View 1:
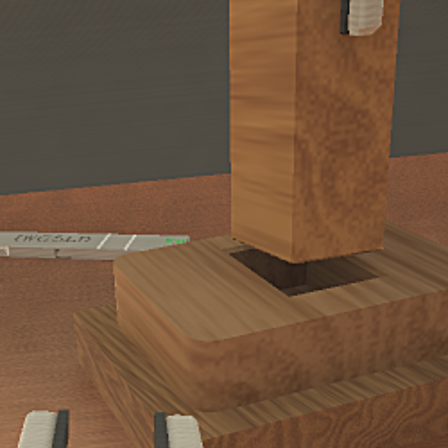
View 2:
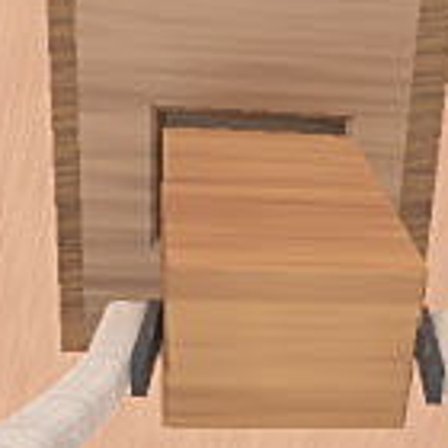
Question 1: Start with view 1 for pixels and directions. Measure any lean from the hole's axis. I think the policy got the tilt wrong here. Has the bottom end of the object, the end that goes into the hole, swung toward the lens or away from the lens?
toward
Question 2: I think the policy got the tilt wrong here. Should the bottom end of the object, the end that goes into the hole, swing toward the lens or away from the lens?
away
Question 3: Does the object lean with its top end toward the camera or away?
away
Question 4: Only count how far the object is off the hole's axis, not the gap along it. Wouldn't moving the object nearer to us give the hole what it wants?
Yes
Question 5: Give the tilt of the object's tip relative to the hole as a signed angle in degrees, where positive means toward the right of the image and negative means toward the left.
+2°
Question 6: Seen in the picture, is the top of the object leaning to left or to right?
left
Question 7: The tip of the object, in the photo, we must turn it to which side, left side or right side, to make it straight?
left
